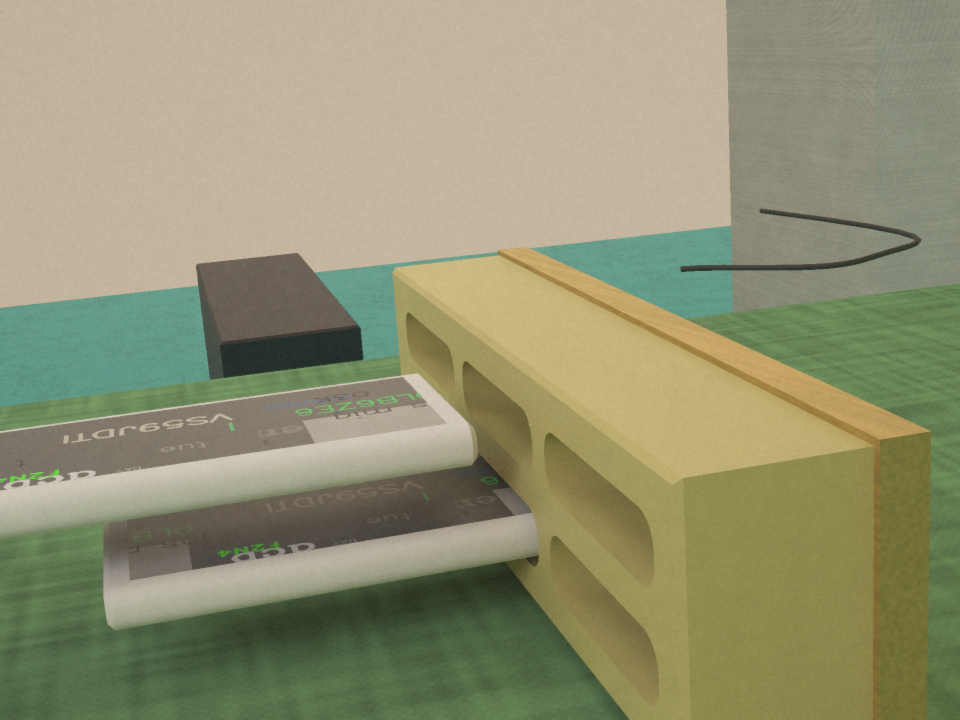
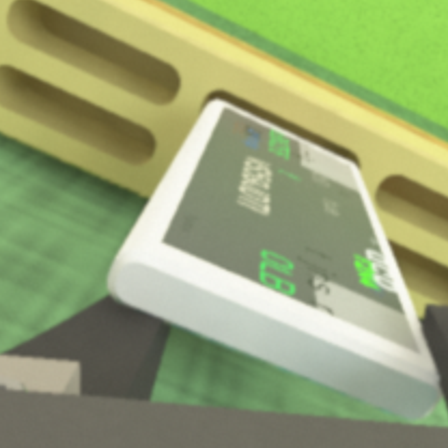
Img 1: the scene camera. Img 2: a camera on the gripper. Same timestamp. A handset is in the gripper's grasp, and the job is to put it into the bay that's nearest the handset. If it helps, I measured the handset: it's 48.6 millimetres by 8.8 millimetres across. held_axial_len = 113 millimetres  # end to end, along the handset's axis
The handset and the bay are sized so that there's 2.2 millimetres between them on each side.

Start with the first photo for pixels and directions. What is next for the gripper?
It's lined up and straight, so guide it straight in.
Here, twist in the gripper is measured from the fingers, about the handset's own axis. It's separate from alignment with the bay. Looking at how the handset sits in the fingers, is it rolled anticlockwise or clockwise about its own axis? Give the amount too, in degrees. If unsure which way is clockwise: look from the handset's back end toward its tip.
Clockwise, 20°
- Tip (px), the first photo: (447, 415)
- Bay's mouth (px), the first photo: (494, 412)
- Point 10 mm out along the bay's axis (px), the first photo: (449, 419)
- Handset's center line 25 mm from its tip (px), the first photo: (332, 432)
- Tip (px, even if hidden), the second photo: (281, 145)
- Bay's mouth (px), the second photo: (280, 140)
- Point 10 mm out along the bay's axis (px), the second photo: (280, 148)
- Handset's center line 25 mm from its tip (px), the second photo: (281, 168)
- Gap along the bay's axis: 10 mm
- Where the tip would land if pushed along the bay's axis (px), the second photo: (281, 137)
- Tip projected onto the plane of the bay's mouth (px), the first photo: (494, 408)
